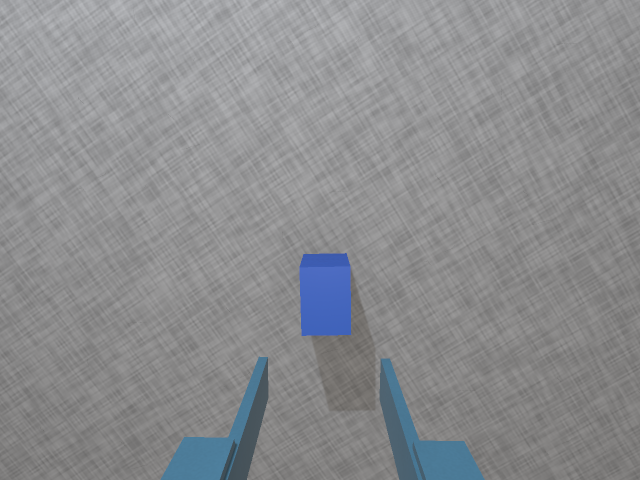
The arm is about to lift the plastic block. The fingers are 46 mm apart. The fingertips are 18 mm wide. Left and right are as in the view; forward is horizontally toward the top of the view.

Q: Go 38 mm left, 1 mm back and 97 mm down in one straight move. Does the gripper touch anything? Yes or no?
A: Yes
